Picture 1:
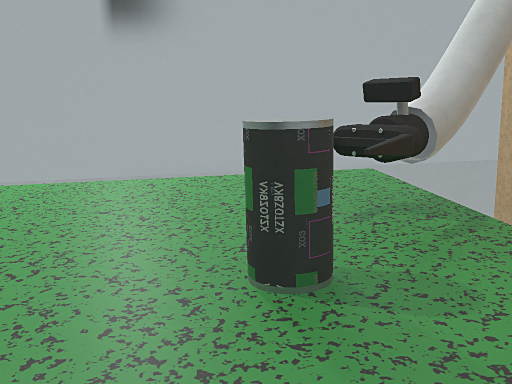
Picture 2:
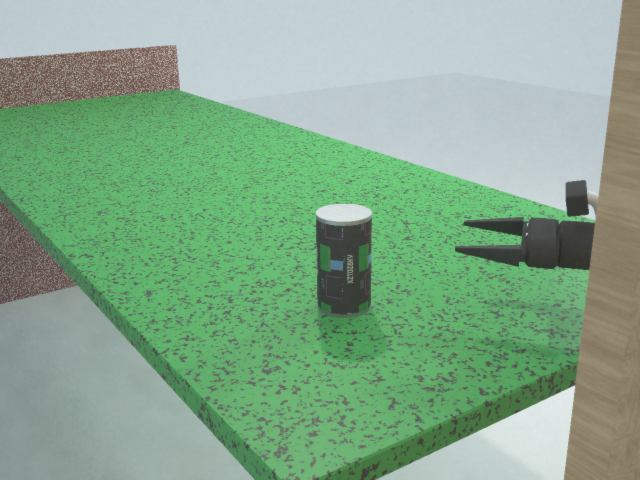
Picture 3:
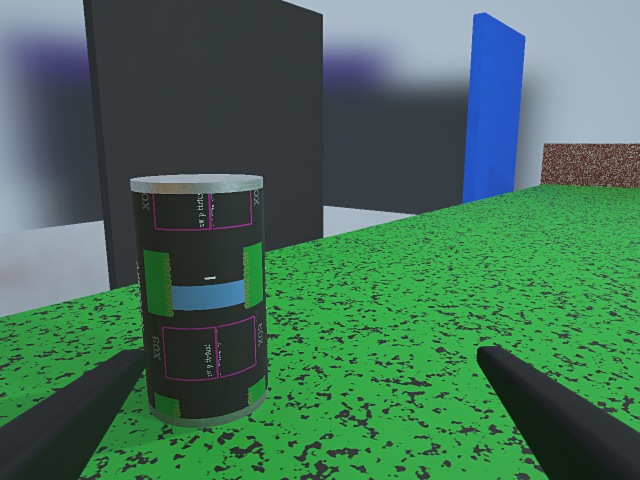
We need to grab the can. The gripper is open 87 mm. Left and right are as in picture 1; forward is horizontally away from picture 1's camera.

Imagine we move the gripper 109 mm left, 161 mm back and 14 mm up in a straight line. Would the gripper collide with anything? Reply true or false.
true
